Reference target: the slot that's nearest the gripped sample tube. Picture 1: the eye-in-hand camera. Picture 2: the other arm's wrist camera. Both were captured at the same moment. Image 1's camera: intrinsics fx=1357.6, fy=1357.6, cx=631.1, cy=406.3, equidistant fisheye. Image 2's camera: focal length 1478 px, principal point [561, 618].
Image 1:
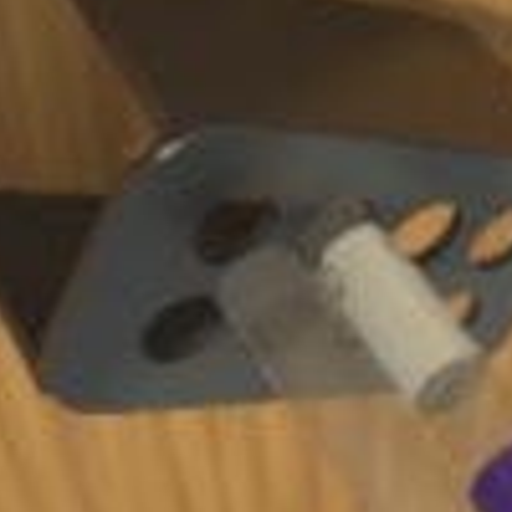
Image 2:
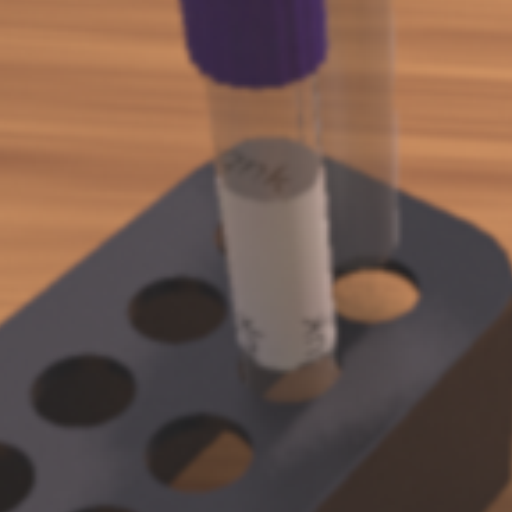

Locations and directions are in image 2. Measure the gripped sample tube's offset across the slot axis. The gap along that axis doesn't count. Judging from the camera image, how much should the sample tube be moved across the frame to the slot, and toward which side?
2.0 mm toward the right
